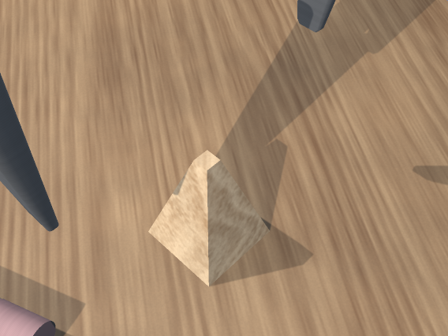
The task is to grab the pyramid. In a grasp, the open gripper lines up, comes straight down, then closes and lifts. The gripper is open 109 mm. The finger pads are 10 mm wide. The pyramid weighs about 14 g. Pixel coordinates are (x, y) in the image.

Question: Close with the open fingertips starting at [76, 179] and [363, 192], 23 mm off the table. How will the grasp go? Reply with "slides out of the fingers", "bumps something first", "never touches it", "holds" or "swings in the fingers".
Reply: slides out of the fingers
